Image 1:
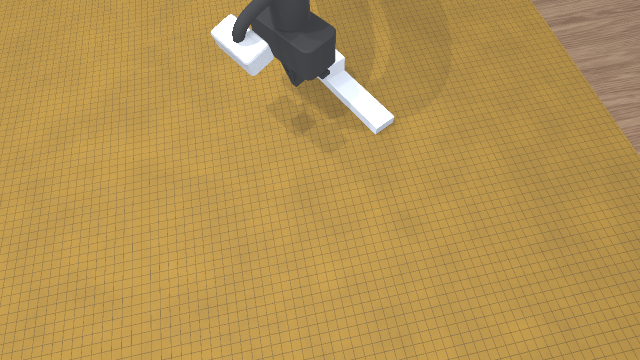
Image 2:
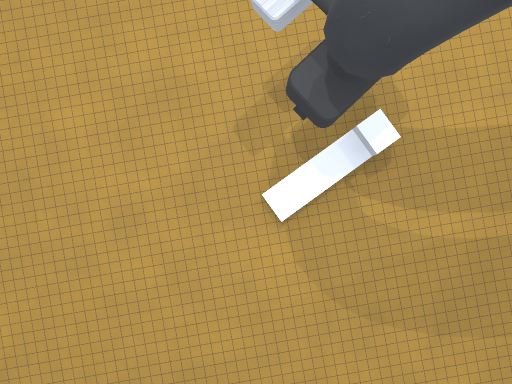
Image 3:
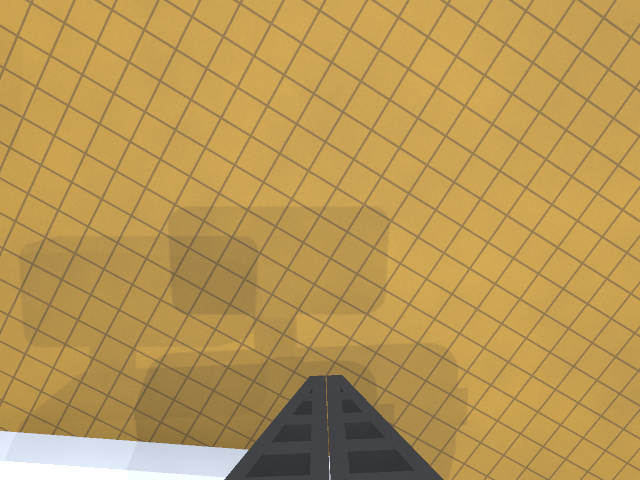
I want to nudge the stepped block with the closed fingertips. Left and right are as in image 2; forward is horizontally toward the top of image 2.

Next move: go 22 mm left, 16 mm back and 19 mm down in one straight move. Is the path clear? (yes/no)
yes
